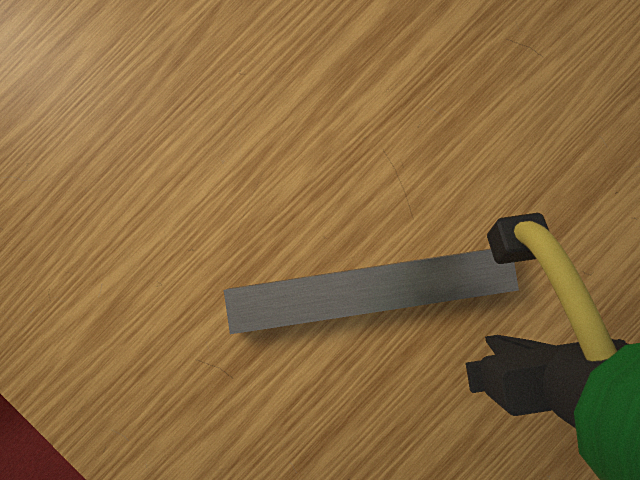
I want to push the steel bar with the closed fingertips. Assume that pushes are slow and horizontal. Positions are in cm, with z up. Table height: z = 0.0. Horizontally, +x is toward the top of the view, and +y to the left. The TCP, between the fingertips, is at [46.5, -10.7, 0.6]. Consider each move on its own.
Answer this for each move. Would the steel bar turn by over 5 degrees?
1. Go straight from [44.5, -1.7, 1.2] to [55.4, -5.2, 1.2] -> Yes
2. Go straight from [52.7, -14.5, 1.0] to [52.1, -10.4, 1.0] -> No
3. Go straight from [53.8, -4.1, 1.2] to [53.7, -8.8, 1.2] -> No
